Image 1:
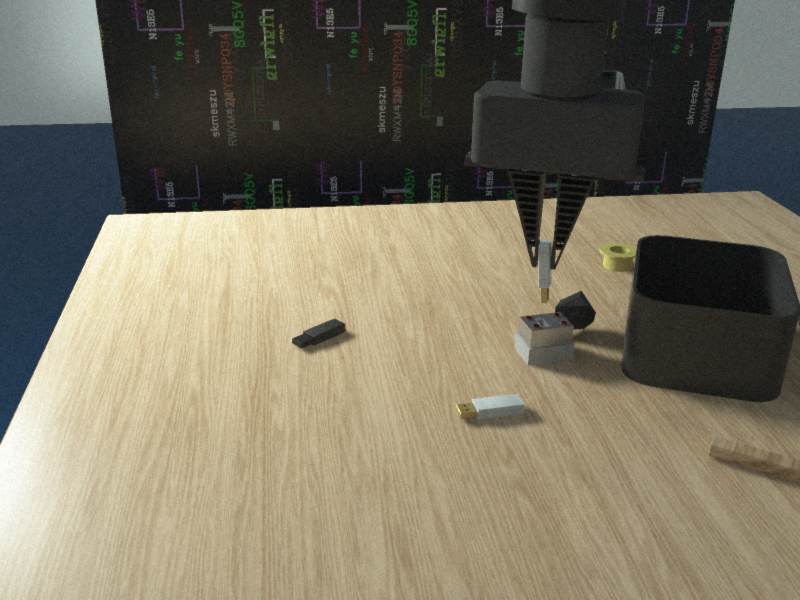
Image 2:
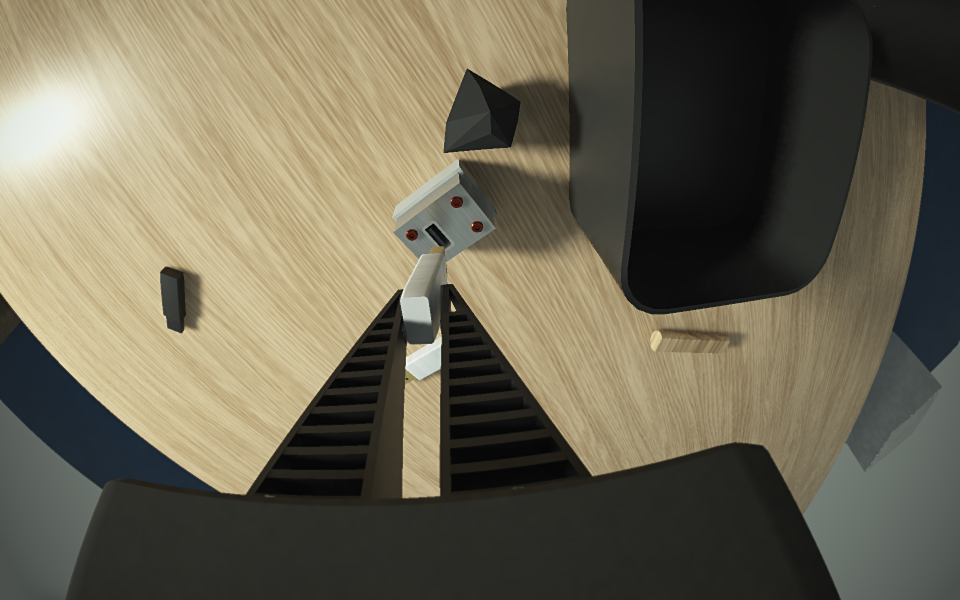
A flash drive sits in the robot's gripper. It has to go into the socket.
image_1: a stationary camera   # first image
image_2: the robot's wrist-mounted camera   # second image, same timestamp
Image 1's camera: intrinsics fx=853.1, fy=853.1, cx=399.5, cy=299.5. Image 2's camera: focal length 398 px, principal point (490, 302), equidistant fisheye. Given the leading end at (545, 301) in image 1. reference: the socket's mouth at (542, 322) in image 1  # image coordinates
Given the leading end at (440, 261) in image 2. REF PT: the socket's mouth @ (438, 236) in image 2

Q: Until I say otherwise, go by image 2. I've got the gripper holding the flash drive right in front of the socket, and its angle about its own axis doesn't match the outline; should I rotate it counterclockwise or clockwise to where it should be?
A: Rotate it 31.6° counterclockwise.
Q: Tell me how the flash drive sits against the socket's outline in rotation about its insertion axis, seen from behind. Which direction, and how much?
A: Clockwise, 31.6 degrees
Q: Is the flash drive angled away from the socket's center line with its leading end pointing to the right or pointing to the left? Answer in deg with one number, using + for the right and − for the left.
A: 7.5
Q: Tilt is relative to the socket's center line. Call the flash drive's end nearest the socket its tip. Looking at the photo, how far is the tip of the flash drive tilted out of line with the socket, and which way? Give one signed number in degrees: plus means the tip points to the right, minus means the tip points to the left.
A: 7.5°
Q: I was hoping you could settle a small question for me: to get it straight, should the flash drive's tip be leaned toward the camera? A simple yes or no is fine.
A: Yes
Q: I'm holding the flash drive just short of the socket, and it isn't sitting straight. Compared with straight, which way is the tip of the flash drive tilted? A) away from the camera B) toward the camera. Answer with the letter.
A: A
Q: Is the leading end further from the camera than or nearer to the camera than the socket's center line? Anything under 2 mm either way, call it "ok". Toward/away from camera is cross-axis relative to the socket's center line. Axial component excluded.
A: ok
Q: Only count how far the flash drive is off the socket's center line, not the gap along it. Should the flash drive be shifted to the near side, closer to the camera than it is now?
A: Yes
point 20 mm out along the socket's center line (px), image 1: (544, 298)
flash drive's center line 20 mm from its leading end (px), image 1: (545, 275)
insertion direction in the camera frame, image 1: [-0.01, 0.90, 0.44]
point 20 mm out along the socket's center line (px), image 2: (437, 261)
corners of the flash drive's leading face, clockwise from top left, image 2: (432, 246), (444, 245), (447, 276), (436, 277)
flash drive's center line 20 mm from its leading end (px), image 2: (431, 283)
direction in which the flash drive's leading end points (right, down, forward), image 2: [0.02, -0.44, 0.90]
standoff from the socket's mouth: 18.5 mm
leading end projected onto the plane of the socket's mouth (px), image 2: (440, 239)
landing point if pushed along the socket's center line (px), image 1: (542, 323)
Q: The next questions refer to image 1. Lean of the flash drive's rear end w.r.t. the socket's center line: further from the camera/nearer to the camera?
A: further
